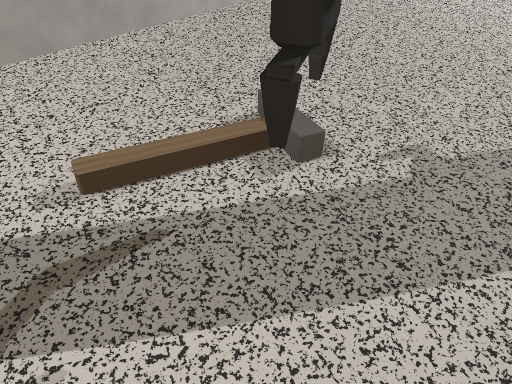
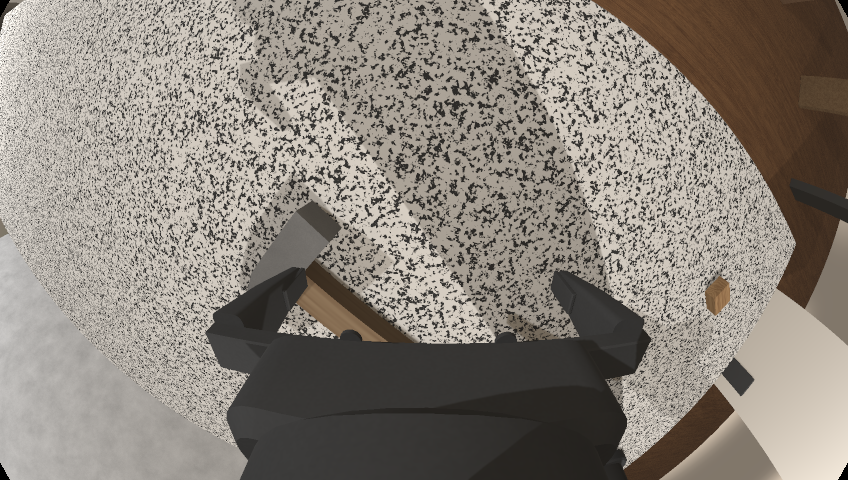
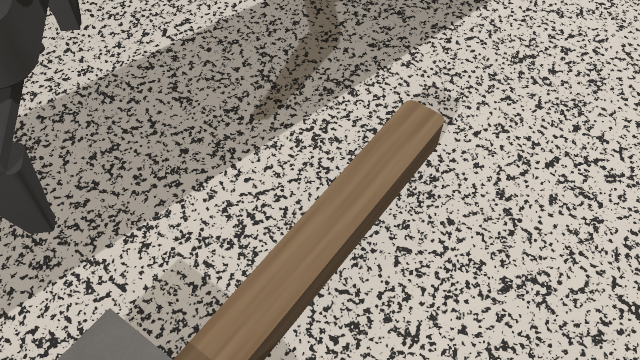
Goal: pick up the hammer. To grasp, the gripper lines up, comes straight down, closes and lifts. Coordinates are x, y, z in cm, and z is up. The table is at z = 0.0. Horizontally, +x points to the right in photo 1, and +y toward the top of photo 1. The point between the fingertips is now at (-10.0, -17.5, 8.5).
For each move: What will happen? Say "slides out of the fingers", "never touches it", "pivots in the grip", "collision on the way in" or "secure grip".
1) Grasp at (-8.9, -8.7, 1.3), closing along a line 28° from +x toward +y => secure grip
